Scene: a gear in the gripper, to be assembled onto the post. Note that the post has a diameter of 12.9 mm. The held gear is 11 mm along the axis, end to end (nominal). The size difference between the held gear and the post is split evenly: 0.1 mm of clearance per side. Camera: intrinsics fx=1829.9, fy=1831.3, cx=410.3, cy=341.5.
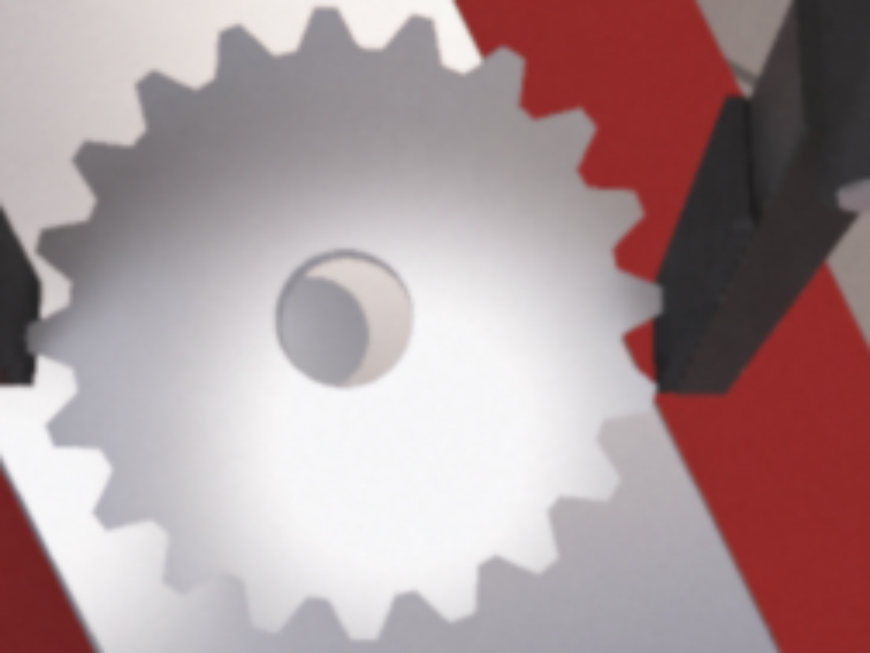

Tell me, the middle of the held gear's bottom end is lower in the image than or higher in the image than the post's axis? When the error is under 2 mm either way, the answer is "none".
none
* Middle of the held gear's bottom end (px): [347, 326]
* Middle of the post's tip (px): [311, 334]
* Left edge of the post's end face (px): [253, 333]
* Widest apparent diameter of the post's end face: 117 px
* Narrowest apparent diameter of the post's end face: 115 px
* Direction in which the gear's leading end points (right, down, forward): [0.00, 0.05, 1.00]
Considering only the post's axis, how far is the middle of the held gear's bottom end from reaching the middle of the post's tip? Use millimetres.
Unclear when looking along the axis: probably 13 to 34 mm. A side view would help.
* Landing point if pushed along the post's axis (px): [315, 343]
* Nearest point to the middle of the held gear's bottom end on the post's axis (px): [344, 316]
